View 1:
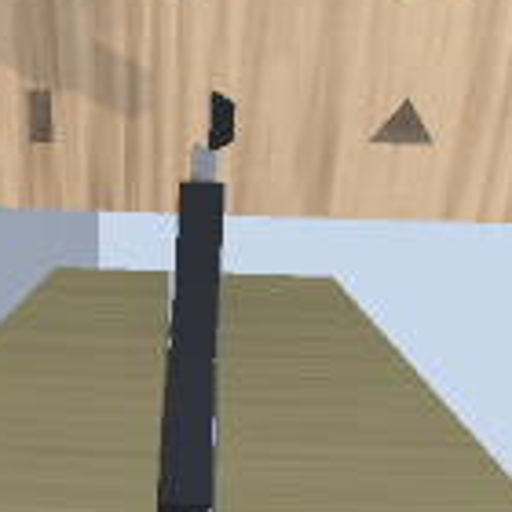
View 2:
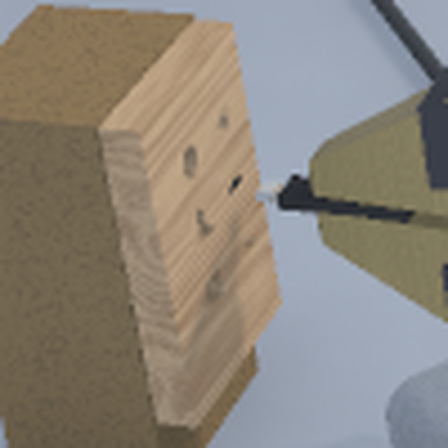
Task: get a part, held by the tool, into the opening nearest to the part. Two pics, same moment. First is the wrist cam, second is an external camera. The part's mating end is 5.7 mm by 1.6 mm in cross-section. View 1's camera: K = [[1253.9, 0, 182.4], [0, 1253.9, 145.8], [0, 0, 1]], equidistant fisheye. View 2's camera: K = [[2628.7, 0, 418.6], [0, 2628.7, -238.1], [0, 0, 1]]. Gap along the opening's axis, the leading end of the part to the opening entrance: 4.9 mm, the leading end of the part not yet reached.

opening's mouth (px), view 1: (222, 122)
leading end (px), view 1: (203, 171)
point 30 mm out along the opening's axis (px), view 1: (217, 454)
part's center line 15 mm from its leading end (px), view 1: (194, 329)
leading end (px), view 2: (261, 189)
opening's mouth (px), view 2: (235, 183)
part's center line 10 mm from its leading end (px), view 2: (310, 195)
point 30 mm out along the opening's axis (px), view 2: (383, 196)
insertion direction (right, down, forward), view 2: [-0.93, -0.02, 0.37]
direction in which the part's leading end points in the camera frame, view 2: [-0.93, -0.04, 0.36]
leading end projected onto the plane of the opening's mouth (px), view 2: (237, 187)
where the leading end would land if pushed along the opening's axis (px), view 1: (205, 127)

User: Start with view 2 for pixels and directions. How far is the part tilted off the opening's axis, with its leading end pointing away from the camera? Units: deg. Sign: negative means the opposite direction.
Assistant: -1

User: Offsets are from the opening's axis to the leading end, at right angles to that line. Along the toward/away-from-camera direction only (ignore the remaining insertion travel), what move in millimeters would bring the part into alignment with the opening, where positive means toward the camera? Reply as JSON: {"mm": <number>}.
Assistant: {"mm": 1.1}

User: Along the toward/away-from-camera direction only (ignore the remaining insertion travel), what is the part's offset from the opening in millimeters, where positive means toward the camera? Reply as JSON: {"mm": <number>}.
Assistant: {"mm": -1.1}

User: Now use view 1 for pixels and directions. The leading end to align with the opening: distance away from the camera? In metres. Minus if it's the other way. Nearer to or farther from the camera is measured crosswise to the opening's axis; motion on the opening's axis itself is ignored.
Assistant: -0.0005

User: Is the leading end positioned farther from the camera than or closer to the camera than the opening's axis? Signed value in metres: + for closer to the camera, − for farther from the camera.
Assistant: -0.0005
